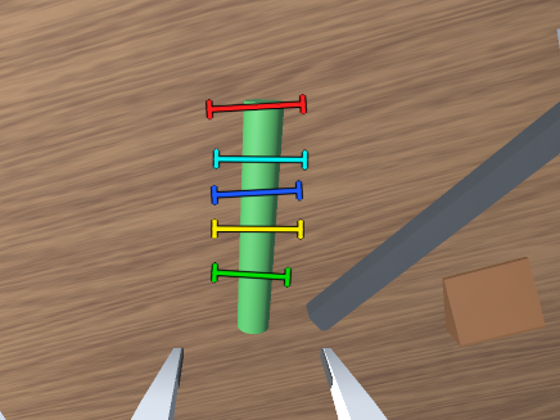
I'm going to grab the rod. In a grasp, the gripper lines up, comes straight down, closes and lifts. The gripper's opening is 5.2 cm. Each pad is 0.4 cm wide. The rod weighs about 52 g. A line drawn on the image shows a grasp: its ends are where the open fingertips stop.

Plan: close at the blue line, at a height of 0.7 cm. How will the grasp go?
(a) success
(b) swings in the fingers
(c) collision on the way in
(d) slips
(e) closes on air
a
